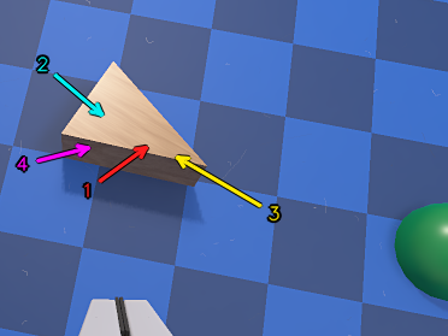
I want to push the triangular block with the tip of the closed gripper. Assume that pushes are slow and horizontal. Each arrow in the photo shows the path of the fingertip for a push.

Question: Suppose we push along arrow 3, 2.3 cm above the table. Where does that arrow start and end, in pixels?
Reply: From (259, 205) to (177, 157)

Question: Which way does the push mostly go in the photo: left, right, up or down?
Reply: left

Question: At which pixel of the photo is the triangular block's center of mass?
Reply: (124, 132)

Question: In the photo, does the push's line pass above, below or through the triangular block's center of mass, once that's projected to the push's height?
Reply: Through it

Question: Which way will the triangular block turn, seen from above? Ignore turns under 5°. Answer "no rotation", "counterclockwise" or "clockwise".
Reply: no rotation
